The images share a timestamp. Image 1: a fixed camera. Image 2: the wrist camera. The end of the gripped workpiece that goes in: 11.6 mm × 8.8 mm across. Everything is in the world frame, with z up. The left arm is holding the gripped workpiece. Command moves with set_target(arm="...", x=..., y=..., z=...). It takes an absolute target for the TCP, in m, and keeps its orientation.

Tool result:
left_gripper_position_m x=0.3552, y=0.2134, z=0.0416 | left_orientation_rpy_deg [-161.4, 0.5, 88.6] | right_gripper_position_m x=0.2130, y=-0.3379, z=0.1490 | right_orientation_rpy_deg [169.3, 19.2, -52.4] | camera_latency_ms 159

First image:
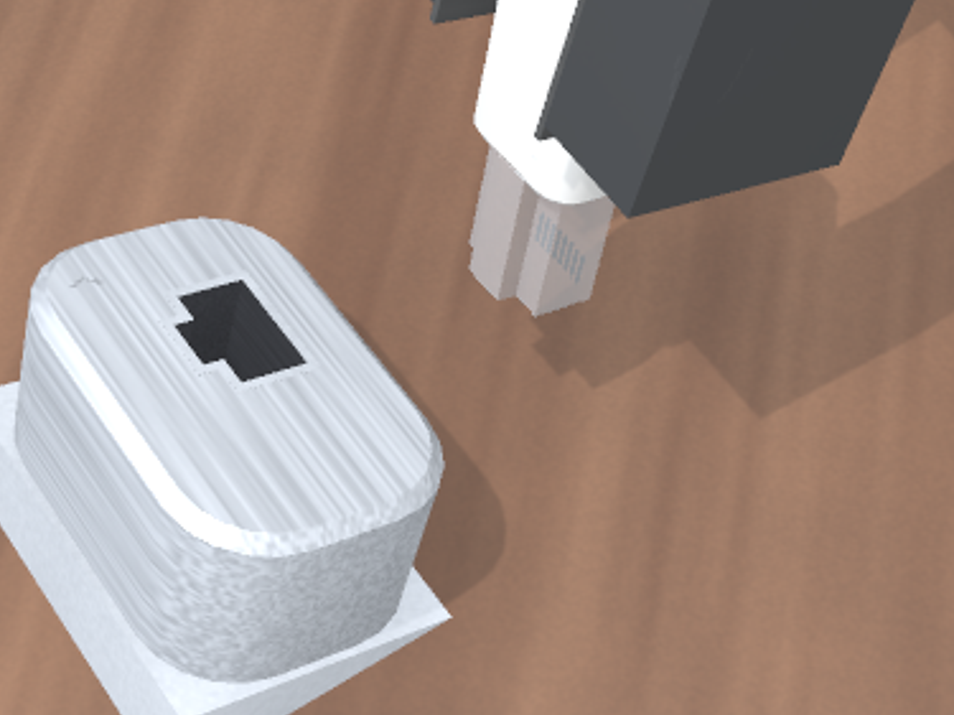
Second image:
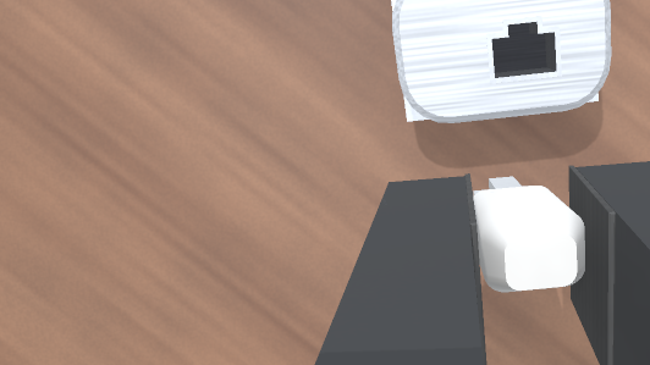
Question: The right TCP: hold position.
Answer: set_target(arm="right", x=0.2130, y=-0.3379, z=0.1490)
